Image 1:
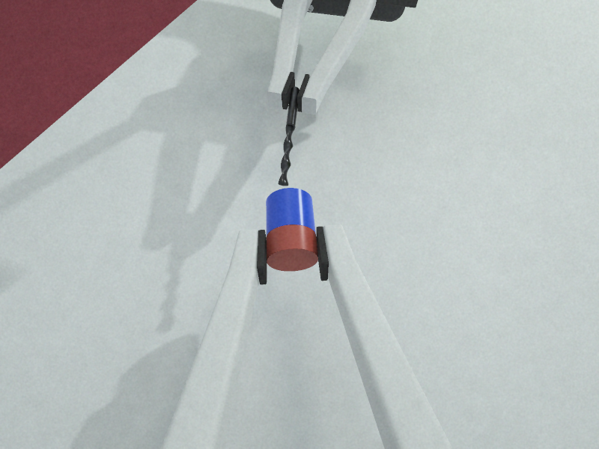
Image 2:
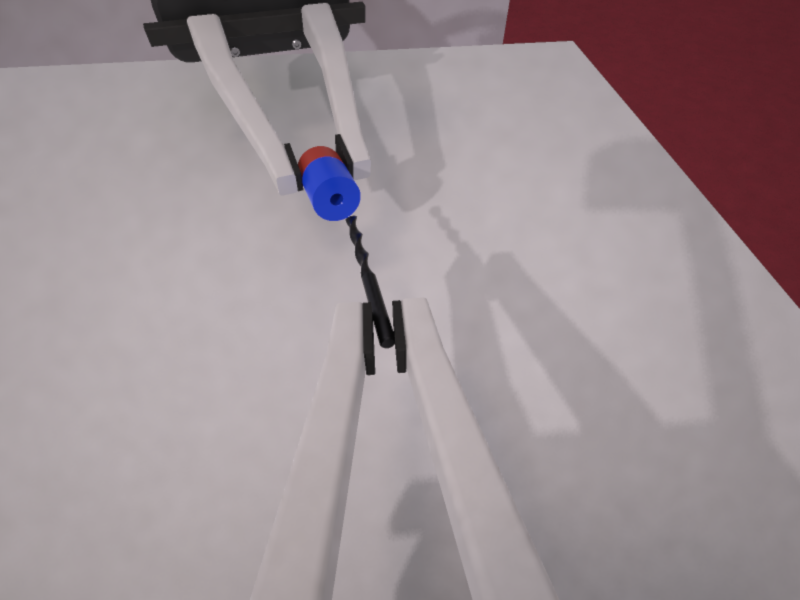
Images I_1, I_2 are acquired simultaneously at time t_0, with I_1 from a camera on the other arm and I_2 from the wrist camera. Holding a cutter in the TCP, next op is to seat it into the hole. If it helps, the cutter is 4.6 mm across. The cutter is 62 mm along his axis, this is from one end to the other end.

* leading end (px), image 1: (283, 184)
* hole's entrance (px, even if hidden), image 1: (289, 202)
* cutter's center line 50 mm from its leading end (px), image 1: (293, 105)
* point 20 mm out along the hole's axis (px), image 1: (287, 165)
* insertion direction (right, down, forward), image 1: [0.06, 0.85, -0.52]
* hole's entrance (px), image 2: (337, 199)
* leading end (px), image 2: (351, 218)
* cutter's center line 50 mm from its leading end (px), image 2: (378, 312)
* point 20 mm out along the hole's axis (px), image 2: (352, 228)
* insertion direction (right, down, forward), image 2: [-0.37, -0.67, 0.64]
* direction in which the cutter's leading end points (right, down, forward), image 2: [-0.24, -0.68, 0.69]
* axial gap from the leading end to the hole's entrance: 11.1 mm
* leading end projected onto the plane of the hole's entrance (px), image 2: (342, 202)
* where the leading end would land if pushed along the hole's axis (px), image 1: (284, 205)
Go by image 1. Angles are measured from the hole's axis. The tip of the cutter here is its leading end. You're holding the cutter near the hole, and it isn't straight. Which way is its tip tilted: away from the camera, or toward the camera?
away
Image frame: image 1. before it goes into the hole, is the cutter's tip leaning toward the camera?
no
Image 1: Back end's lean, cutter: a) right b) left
a
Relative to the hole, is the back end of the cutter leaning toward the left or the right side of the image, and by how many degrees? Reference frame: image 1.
Toward the right side, 8.0 degrees
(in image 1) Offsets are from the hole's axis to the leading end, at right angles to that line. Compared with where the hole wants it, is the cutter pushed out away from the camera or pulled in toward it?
Pushed out
